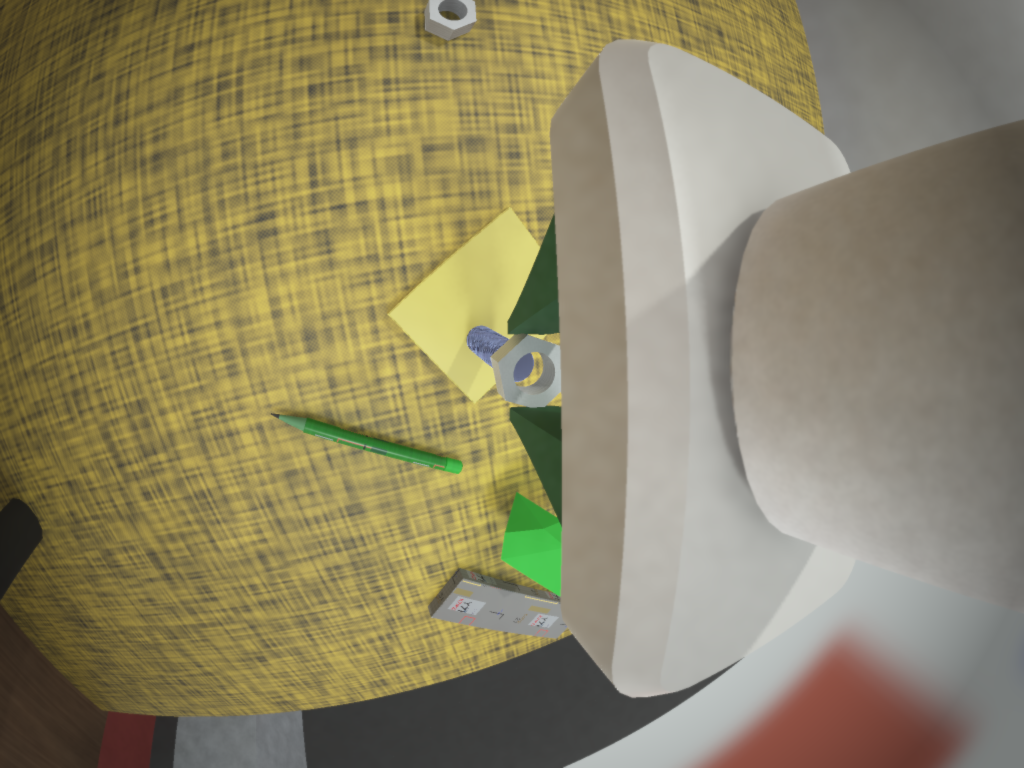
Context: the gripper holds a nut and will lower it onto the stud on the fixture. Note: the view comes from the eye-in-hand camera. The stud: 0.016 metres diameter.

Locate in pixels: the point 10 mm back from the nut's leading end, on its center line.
(531, 371)
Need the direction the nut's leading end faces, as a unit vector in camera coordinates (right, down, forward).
[-0.26, -0.22, 0.94]
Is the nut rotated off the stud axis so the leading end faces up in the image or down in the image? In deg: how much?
5° down
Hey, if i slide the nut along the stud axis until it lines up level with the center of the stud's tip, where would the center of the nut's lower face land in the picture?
(515, 361)
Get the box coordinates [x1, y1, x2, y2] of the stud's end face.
[502, 348, 533, 381]
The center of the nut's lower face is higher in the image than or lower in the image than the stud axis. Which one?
Higher
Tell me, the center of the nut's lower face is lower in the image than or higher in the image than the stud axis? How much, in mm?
2 mm higher
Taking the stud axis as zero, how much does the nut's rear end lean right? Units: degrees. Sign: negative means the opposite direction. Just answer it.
-7
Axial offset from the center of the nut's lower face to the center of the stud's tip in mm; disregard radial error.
9 mm
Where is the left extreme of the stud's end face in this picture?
(502, 366)
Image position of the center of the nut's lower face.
(524, 366)
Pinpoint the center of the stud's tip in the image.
(518, 365)
